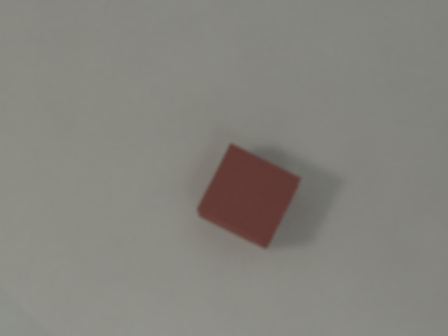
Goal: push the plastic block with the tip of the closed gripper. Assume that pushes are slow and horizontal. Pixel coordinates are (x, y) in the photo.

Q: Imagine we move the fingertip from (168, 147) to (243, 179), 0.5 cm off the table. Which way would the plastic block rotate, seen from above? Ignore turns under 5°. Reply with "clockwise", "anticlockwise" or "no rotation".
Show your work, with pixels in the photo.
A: In the photo, it goes mostly right.
The center of mass is at (248, 197).
The push's line passes above the center of mass.
Pushing right, above the center of mass, turns it clockwise.
Answer: clockwise
